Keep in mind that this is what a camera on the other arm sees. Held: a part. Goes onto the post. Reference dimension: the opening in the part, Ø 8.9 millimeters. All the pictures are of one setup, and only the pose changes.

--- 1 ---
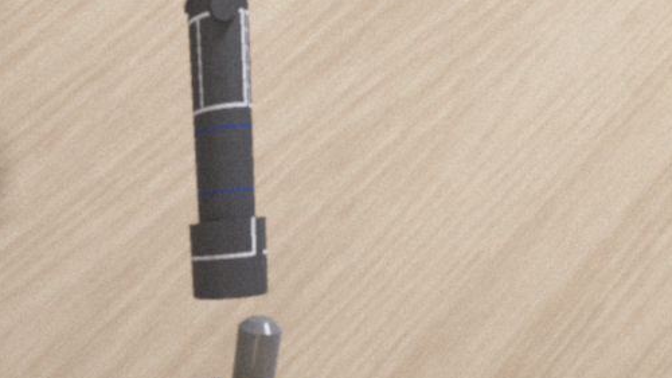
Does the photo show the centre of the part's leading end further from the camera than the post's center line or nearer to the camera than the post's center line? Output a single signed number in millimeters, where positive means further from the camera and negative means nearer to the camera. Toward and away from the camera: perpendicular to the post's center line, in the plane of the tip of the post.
8.5
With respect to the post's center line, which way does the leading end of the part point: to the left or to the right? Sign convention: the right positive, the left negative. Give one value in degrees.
9
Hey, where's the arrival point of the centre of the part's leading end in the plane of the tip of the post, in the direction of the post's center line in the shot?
(229, 303)
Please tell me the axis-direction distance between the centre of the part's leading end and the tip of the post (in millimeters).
1.8 mm

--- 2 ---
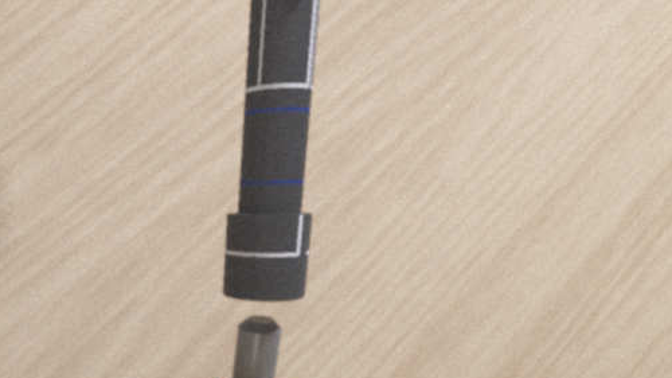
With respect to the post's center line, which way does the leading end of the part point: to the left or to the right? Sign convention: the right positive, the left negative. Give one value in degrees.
3
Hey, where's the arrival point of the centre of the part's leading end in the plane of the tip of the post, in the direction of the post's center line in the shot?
(259, 319)
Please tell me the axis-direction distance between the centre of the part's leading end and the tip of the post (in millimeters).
4.7 mm

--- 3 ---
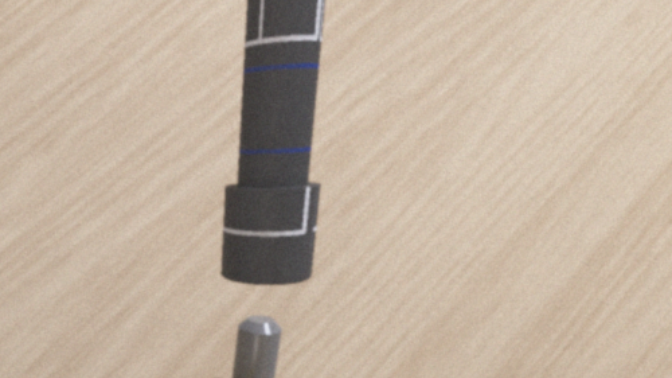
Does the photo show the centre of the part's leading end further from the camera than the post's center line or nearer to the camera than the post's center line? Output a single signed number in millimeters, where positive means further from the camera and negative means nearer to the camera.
-9.7
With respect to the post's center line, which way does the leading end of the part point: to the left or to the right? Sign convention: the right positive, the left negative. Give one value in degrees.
3
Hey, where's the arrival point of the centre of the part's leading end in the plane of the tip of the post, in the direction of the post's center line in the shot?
(257, 335)
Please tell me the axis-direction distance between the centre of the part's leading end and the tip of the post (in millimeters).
10.8 mm

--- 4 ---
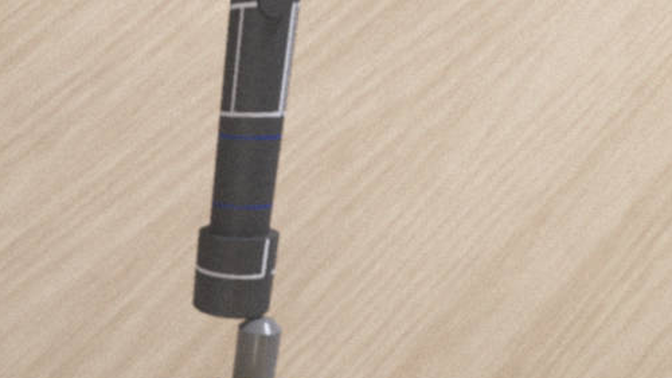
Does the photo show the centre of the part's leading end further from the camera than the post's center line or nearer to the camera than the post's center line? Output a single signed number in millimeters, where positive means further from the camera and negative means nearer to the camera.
3.7
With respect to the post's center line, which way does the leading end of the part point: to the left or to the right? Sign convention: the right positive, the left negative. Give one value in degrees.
0
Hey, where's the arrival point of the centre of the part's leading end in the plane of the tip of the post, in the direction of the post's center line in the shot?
(229, 310)
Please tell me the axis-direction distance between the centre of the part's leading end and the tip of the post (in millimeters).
0.8 mm

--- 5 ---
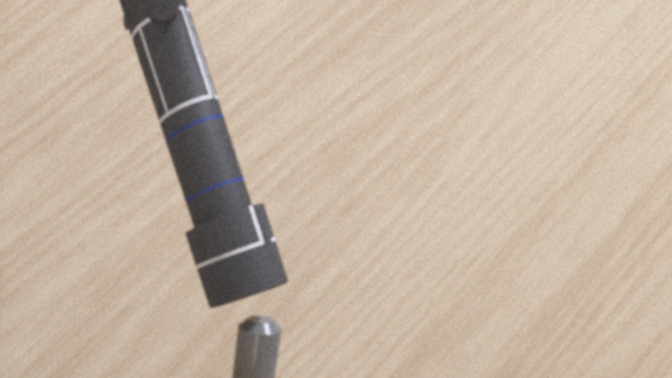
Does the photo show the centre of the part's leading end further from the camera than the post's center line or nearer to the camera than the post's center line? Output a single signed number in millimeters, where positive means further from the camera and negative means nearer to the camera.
-2.0
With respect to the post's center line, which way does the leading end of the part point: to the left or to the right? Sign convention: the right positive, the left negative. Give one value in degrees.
24
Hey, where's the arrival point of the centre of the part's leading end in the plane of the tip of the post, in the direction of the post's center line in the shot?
(245, 321)
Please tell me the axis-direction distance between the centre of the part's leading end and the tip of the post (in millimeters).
4.9 mm

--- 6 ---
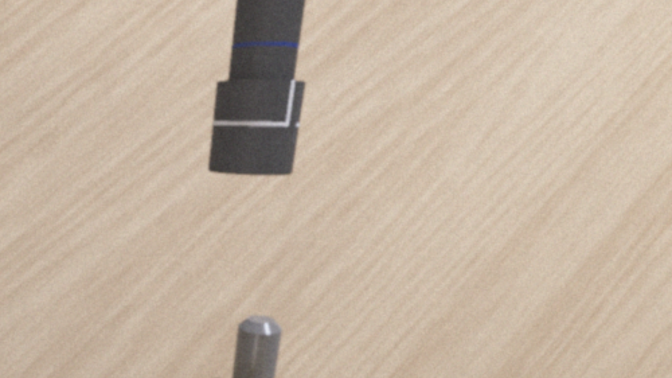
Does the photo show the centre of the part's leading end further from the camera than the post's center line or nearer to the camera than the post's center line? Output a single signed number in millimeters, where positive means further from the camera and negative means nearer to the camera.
4.0
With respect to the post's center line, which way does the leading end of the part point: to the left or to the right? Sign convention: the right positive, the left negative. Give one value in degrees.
0
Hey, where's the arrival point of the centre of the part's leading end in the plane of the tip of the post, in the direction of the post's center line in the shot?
(233, 310)
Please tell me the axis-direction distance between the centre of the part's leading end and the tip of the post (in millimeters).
26.3 mm

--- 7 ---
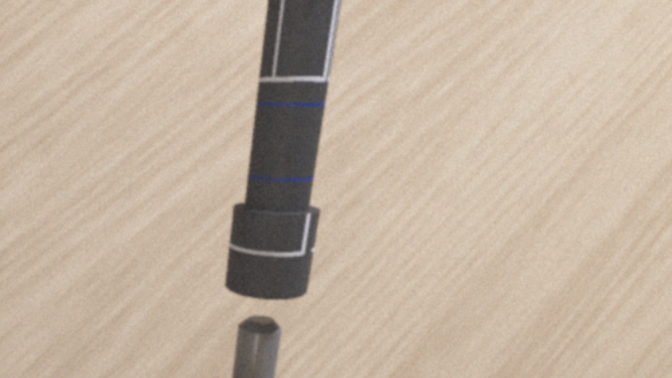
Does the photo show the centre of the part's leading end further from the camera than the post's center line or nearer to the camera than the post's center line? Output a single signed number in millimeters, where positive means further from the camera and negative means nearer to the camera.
0.0
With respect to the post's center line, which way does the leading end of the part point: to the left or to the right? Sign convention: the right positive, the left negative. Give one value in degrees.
0
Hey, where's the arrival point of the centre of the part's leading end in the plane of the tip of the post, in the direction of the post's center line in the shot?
(261, 319)
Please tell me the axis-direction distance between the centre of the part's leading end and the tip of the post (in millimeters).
5.9 mm

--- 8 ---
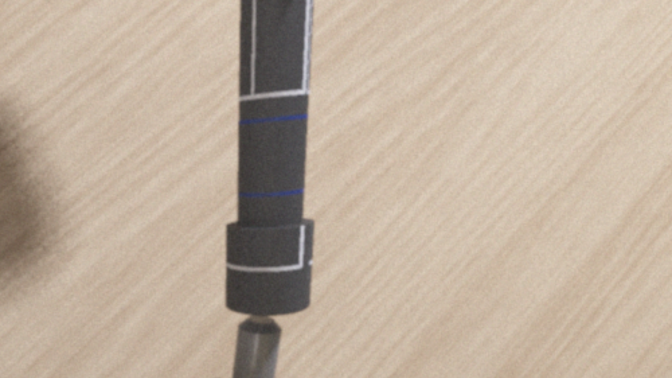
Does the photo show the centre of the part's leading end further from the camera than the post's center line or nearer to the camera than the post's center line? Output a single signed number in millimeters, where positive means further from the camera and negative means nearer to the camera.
-3.2
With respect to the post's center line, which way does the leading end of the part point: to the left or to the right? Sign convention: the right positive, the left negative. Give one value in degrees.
6
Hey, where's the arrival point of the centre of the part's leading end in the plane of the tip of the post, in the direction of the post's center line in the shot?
(264, 324)
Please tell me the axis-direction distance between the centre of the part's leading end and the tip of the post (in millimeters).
3.7 mm
